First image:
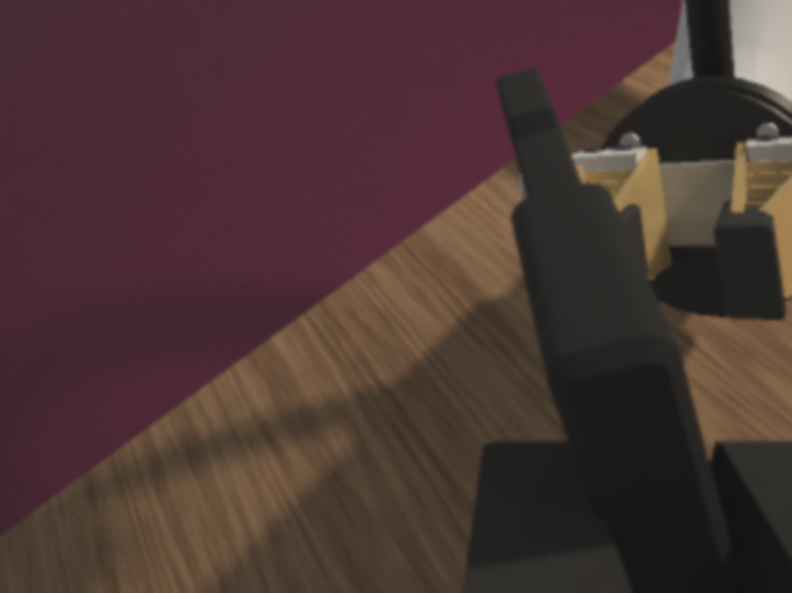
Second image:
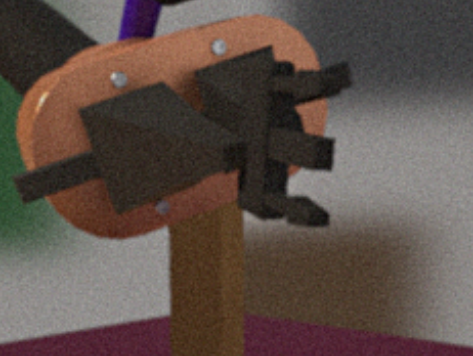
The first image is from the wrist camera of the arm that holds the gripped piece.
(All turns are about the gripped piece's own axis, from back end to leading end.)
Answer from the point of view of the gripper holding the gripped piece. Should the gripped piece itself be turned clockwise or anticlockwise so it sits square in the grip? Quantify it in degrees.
20° clockwise

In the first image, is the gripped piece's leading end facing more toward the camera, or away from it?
away
